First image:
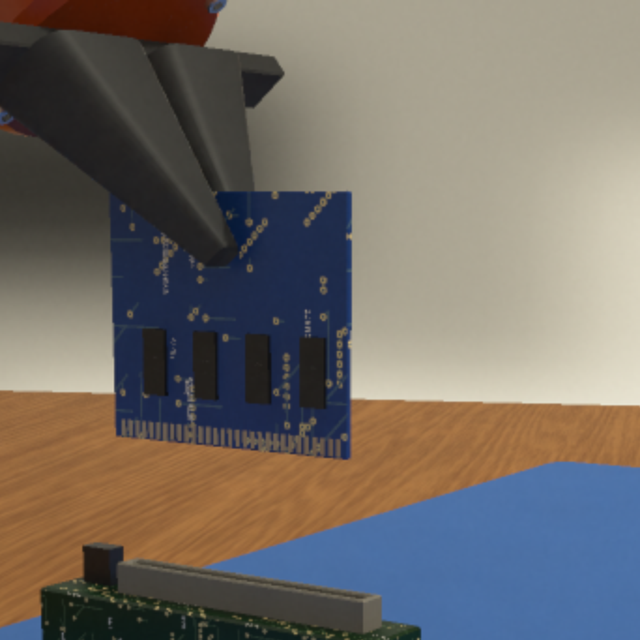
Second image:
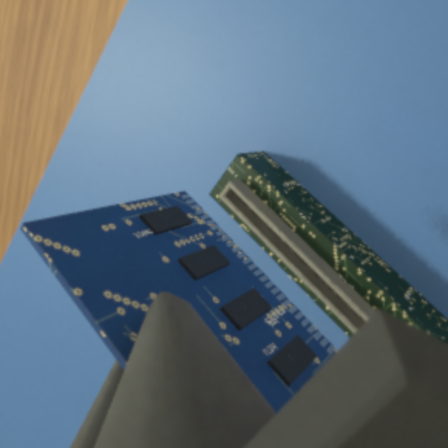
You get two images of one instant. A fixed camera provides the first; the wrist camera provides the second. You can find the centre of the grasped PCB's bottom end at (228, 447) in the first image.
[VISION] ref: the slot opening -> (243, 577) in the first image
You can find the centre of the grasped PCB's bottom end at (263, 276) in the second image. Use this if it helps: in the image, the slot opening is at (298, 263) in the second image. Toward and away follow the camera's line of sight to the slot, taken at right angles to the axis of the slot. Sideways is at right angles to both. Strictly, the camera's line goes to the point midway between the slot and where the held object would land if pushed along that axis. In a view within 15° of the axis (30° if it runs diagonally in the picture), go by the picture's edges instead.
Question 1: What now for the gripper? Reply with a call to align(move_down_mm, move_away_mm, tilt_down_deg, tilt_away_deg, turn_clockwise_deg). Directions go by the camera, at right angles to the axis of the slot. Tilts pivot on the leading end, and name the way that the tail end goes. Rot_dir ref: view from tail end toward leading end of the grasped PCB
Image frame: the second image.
align(1.7, 4.7, 0, 0, 0)
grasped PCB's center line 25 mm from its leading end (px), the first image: (226, 328)
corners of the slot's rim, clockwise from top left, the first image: (127, 562), (138, 559), (370, 595), (360, 598)
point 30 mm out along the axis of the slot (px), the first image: (241, 441)
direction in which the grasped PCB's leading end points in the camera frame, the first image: [-0.01, 0.98, 0.20]
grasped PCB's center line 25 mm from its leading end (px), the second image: (210, 306)
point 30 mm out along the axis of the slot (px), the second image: (252, 291)
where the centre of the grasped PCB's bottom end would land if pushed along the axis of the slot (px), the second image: (307, 251)
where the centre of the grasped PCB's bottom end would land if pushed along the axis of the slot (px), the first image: (230, 582)

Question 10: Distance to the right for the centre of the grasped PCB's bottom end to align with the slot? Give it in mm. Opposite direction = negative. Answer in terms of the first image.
3
